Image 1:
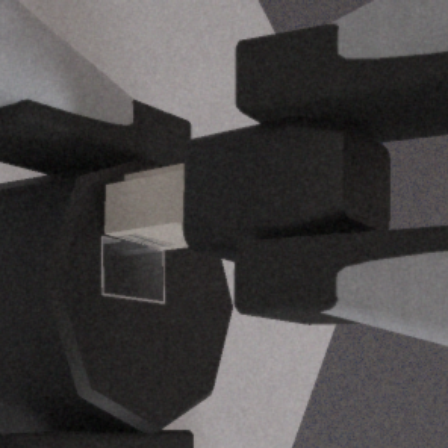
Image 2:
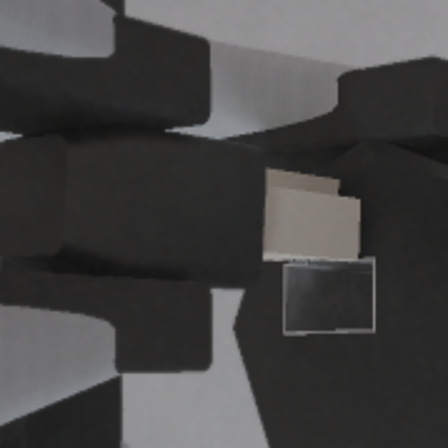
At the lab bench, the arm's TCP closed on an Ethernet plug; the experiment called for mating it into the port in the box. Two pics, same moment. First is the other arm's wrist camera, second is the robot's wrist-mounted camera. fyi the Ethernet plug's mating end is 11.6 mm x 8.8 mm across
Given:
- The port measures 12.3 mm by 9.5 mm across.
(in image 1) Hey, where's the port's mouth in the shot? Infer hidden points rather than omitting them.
[134, 271]

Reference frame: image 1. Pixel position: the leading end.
[135, 219]

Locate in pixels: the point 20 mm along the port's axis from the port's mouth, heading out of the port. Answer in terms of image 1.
[253, 259]

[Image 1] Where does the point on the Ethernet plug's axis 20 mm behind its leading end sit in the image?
[249, 200]

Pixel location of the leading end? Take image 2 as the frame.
[321, 231]

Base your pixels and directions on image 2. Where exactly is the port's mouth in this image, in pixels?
[328, 296]

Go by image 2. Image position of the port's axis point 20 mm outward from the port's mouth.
[195, 287]

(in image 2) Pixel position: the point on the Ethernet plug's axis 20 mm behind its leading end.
[178, 214]

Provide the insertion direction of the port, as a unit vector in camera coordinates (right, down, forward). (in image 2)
[0.57, 0.04, 0.82]

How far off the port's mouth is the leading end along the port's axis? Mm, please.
0.7 mm

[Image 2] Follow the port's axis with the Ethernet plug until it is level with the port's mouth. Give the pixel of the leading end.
[325, 231]

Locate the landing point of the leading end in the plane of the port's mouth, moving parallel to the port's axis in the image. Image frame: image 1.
[131, 219]

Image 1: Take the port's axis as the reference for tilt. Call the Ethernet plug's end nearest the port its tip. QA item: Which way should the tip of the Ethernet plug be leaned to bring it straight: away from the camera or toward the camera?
The tip should be leaned 4° toward the camera.

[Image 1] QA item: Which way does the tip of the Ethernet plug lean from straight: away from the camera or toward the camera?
The tip leans 4° away from the camera.

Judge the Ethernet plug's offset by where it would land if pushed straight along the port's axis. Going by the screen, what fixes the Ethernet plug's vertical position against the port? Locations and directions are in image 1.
Bring it lower

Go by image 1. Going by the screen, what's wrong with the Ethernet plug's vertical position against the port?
It's high
